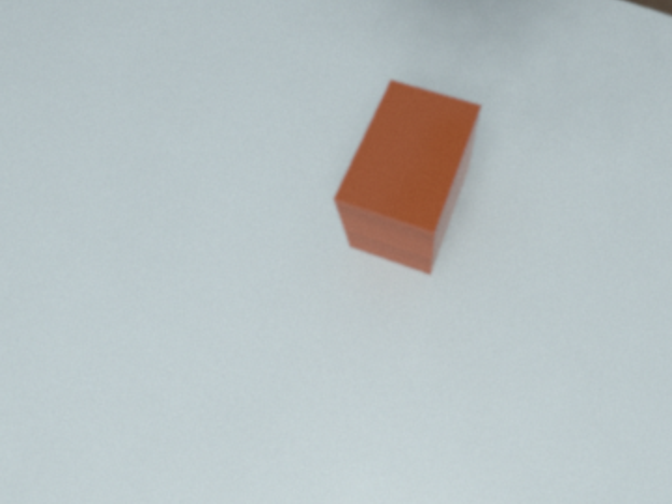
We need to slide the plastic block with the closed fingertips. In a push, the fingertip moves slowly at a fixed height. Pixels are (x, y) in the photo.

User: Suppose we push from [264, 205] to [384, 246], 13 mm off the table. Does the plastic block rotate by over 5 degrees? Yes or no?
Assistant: Yes
